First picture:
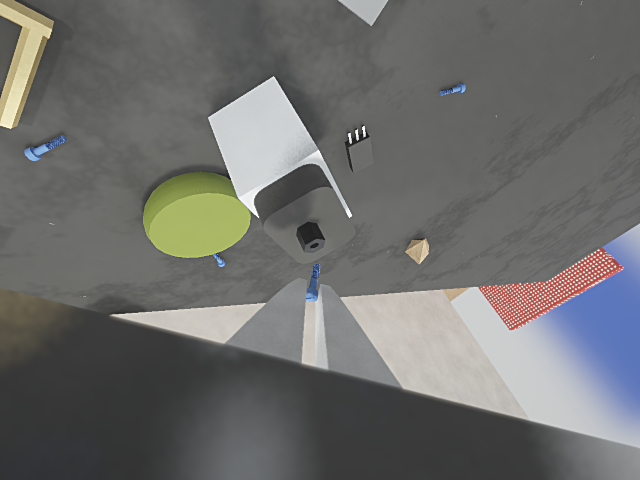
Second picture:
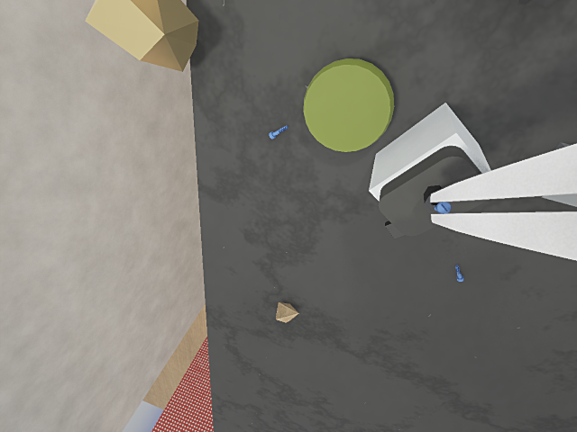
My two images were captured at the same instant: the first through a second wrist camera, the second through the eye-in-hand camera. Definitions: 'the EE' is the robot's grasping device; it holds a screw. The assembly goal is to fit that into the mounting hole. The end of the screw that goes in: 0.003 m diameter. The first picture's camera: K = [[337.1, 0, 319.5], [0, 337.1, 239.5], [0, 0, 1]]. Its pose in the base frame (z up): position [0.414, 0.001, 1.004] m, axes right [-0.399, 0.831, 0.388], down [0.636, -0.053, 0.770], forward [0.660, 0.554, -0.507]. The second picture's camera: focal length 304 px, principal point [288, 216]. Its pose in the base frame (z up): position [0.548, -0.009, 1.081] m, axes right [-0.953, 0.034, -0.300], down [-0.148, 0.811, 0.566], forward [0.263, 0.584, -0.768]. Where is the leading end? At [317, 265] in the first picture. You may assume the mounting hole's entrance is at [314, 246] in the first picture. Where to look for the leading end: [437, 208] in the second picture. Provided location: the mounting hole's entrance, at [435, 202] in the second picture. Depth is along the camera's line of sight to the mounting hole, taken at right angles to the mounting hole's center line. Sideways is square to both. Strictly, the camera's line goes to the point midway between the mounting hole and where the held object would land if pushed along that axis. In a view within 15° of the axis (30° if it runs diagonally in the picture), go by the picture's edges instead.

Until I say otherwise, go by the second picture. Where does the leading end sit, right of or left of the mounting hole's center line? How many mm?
1 mm right

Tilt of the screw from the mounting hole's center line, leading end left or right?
Left

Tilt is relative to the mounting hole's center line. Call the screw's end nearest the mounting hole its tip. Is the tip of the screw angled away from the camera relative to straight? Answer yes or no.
yes

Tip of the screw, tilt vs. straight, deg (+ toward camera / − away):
-33°

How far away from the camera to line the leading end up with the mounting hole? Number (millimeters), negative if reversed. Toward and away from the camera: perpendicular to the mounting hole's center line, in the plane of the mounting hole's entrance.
3

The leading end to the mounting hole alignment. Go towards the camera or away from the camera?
Away
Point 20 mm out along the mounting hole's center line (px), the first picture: [332, 283]
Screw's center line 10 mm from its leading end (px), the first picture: [313, 283]
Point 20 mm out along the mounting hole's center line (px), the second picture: [438, 224]
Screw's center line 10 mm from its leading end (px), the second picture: [441, 207]
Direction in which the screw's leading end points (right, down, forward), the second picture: [0.29, -0.02, 0.96]
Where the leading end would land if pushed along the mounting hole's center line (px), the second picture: [435, 197]
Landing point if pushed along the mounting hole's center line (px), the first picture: [308, 247]
